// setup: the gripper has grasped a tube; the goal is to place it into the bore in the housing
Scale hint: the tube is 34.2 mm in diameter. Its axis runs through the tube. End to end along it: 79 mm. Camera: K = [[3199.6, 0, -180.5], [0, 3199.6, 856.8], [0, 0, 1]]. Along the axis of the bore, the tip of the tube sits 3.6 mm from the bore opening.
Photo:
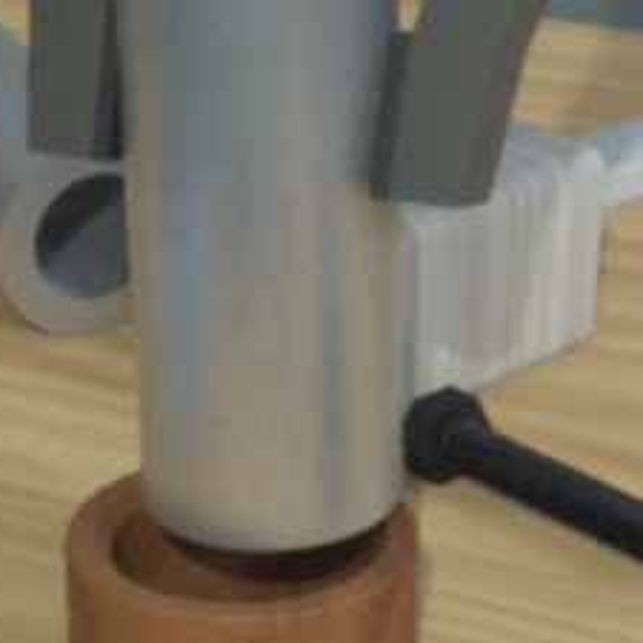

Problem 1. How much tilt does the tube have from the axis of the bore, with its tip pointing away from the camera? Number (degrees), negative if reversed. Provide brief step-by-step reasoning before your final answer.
If it were straight, the tube would be seen about 62° from end-on
It's seen about 63° from end-on
Its tail end leans 63 - 62 = 1° further from the camera, so its tip points nearer to the camera
=> -1
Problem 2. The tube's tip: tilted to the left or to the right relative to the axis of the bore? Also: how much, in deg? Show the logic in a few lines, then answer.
Tip at (271, 489)
50 mm back along its center line: (261, 128)
If it were straight, that would be at (274, 129)
The difference has a component of 13.4 px to the left
At about 8.13 px/mm, that's 13.4 / 8.13 = 1.6 mm
Its tail end leans asin(1.6 / 50) = 2° that way, so its tip points to the right
=> Right, 2 degrees
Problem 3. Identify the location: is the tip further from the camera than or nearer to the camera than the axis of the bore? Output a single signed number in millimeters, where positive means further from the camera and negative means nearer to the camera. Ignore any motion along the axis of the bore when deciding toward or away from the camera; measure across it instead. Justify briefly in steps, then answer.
Tip at (271, 489), bore at (240, 531)
Gap along the axis ≈ 3.6 mm
Pushed straight in, it lands at (271, 513)
Its miss has a component of 18.1 px further from the camera
Scale that way ≈ 3.58 px/mm
Offset = 18.1 / 3.58 = 5.1 mm
=> 5.1
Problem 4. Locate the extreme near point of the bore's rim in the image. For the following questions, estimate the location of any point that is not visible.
(239, 596)
